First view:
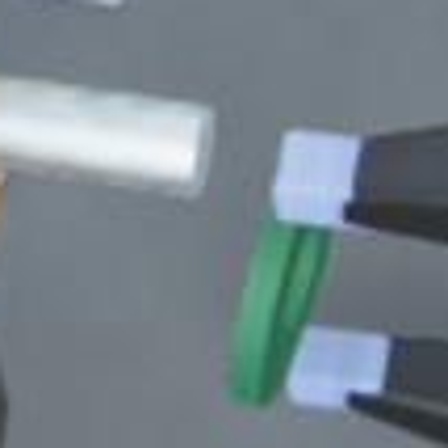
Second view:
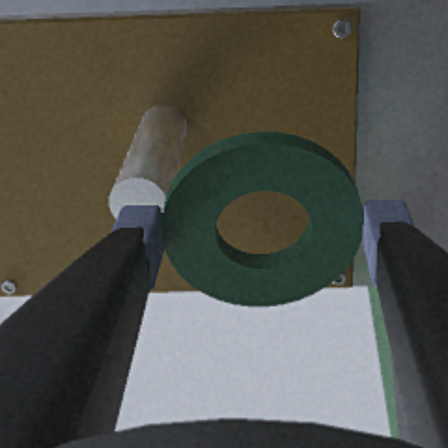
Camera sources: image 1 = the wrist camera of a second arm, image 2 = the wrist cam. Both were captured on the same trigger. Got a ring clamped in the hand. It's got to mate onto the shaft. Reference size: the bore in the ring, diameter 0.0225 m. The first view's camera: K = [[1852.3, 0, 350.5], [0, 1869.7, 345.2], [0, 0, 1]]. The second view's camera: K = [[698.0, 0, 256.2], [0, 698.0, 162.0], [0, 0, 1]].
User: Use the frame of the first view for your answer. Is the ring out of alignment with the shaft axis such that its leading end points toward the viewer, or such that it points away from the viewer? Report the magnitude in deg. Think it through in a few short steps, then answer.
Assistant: If it were straight, the ring would be seen about 82° from end-on
It's seen about 81° from end-on
Its tail end leans 82 - 81 = 1° toward the viewer, so its leading end points away from the viewer
Answer: 1 degree away
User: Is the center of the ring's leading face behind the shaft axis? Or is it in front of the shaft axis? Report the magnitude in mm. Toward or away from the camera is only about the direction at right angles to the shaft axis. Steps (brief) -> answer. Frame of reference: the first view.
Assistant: The first view: leading end at (271, 270), shaft at (203, 151)
The second view: leading end at (262, 217), shaft at (138, 203)
Let g be the gap along the axis, d the offset away from the first view's camera, and s the offset downward in the first view
s ≈ 17.9 mm
In the first view it looks 14.8 mm out along the axis: 0.98 g + 0.19 d - 0.01 s = 14.8
In the second view it looks -6.0 mm out along the axis: 0.5 g - 0.74 d + 0.46 s = -6.0
Solving: g = 10.2 mm, d = 26.1 mm
Answer: 26.1 mm behind
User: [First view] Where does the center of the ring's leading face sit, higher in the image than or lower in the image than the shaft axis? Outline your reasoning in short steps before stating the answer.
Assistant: Leading end at (271, 270), shaft at (203, 151)
Gap along the axis ≈ 10.2 mm
Pushed straight on, it lands at (215, 261)
Its miss has a component of 106.4 px toward the bottom of the picture
Scale that way ≈ 5.96 px/mm
Offset = 106.4 / 5.96 = 17.9 mm
Answer: lower
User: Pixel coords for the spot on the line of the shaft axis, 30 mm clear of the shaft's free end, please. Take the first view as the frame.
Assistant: (385, 179)
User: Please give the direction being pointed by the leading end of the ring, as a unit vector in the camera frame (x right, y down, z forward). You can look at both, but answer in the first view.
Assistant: [-0.96, -0.28, 0.11]
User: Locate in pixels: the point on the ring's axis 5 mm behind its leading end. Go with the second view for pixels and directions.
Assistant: (263, 229)
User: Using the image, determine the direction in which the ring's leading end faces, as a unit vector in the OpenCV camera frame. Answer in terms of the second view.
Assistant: [-0.05, -0.52, 0.85]
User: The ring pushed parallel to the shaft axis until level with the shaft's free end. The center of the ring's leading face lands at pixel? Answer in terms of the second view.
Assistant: (262, 197)
